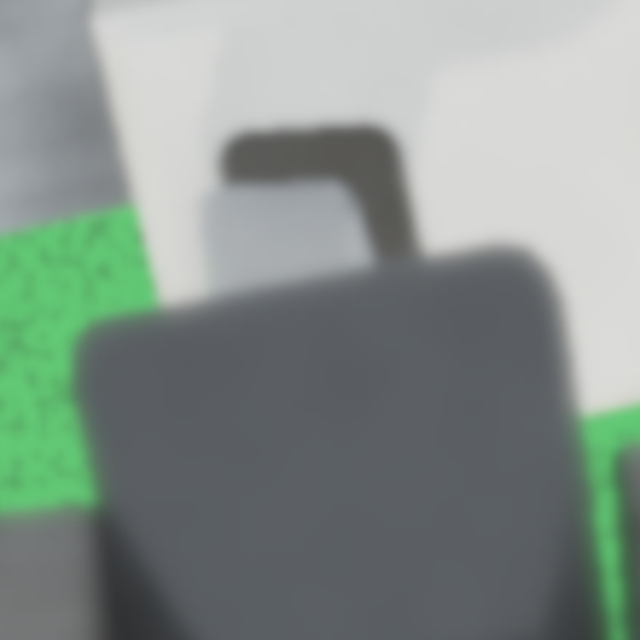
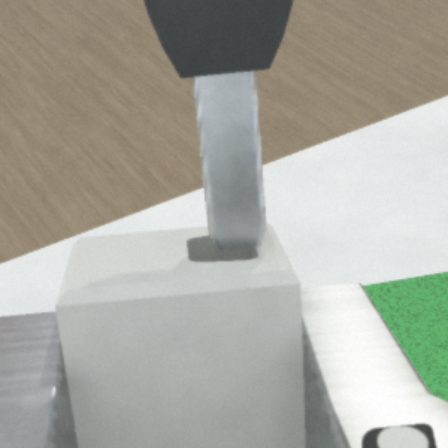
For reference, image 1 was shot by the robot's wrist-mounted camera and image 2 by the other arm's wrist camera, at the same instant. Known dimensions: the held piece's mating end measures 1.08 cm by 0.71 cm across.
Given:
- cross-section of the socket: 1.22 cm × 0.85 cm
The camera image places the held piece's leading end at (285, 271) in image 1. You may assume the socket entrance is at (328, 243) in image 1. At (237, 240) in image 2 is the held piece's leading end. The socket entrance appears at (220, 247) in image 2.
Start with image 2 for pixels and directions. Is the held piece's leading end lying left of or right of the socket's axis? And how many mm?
right, 2.1 mm
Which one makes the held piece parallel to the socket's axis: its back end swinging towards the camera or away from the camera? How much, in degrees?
towards, 3.8°
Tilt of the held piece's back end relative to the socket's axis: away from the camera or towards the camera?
away
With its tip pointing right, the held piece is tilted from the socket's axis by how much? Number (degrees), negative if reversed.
1.4
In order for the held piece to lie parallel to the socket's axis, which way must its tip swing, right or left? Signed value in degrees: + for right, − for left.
-1.4
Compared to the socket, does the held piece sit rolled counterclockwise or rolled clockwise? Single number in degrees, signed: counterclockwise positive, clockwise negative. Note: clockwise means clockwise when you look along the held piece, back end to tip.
-1.8
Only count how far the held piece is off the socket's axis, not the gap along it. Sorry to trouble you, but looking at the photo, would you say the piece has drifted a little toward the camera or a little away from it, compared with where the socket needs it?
away
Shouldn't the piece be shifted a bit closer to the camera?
Yes
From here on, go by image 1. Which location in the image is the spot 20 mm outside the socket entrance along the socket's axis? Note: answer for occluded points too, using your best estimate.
(361, 395)
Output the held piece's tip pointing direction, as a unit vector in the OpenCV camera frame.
[-0.13, -0.48, 0.87]
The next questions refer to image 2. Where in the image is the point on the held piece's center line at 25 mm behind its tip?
(218, 30)
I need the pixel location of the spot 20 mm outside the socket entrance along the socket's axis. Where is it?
(209, 82)
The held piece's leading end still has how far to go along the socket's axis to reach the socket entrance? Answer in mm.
0.4 mm
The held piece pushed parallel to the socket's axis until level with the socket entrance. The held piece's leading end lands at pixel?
(237, 243)
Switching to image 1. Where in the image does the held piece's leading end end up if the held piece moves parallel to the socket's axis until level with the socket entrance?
(285, 268)
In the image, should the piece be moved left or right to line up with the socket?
Right
